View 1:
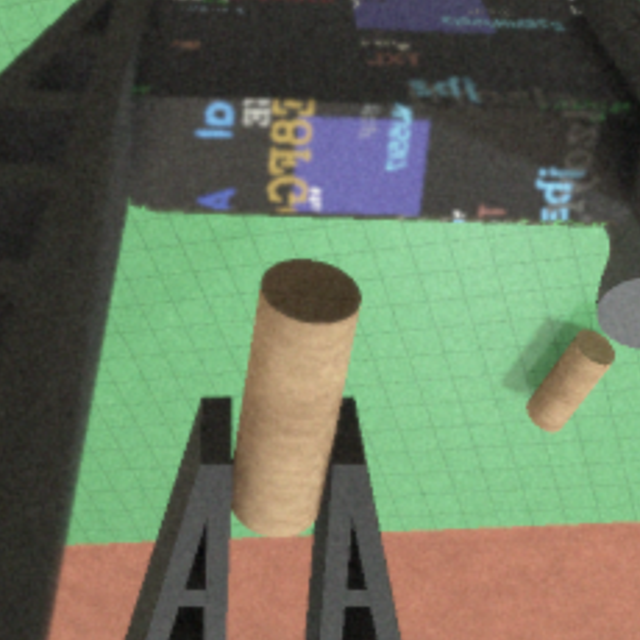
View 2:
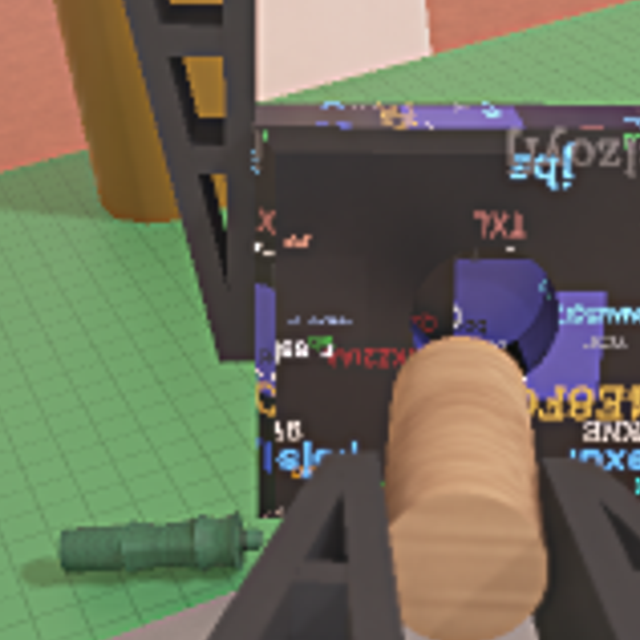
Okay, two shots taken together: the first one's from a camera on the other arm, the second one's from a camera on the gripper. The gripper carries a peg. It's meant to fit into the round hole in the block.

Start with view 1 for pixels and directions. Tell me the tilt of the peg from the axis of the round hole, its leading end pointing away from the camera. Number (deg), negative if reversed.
1.2

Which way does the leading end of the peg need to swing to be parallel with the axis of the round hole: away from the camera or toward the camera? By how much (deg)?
Toward, 1.2°

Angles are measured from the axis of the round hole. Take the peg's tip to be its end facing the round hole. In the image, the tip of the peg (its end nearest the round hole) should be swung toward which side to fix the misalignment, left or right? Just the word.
left

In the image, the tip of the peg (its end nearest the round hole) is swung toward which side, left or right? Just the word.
right
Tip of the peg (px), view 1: [311, 290]
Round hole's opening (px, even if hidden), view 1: [365, 129]
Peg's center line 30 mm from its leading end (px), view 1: [281, 453]
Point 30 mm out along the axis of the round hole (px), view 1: [348, 316]
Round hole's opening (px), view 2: [485, 319]
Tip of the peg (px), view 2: [459, 400]
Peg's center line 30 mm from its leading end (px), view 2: [461, 523]
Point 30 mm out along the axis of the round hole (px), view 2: [516, 414]
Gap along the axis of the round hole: 25.8 mm
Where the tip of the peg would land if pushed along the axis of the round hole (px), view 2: [440, 320]
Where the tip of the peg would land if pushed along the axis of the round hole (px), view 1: [322, 127]
